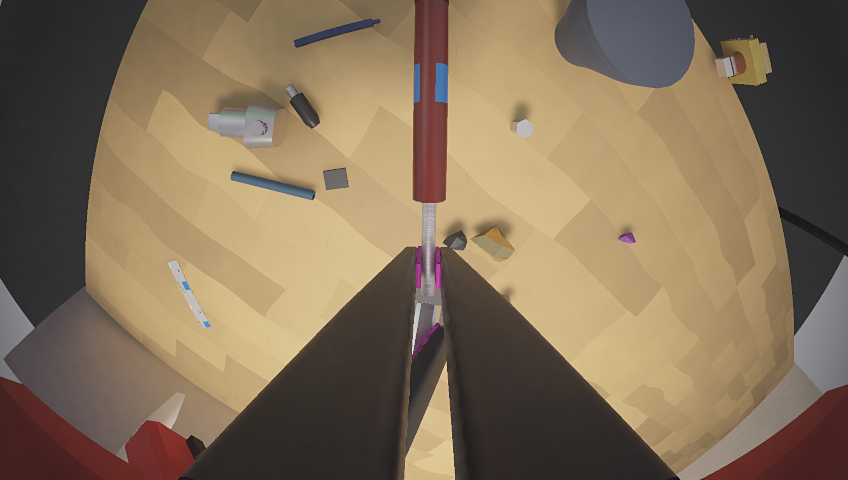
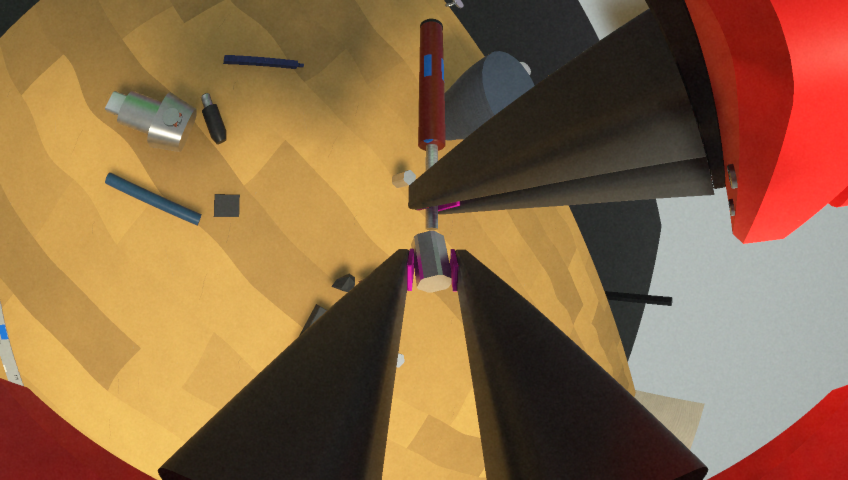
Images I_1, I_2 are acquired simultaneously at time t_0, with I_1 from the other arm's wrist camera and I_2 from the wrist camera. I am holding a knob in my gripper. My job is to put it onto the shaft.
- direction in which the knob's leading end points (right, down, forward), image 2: [-0.13, -0.81, 0.57]
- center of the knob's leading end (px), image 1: [424, 302]
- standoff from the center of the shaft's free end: 5.4 mm
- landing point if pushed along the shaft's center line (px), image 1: [424, 292]

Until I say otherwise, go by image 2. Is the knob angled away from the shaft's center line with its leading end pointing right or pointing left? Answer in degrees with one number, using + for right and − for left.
-8.4

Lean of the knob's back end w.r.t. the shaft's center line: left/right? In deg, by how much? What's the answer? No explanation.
right, 8.4 degrees
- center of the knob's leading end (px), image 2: [427, 240]
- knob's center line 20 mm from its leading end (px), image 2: [434, 278]
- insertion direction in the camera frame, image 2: [0.01, -0.99, 0.16]

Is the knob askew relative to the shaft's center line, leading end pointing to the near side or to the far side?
far side

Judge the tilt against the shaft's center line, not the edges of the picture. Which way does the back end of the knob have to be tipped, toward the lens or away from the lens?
Away from the lens
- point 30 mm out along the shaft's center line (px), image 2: [431, 293]
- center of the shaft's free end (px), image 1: [427, 293]
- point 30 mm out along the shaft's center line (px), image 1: [426, 347]
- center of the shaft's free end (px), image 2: [431, 228]

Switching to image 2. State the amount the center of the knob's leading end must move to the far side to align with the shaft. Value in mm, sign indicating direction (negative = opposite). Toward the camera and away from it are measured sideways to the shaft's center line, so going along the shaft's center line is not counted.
-0.3
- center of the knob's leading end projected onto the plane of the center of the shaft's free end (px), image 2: [427, 229]
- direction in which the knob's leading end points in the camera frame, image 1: [0.17, -0.97, 0.17]
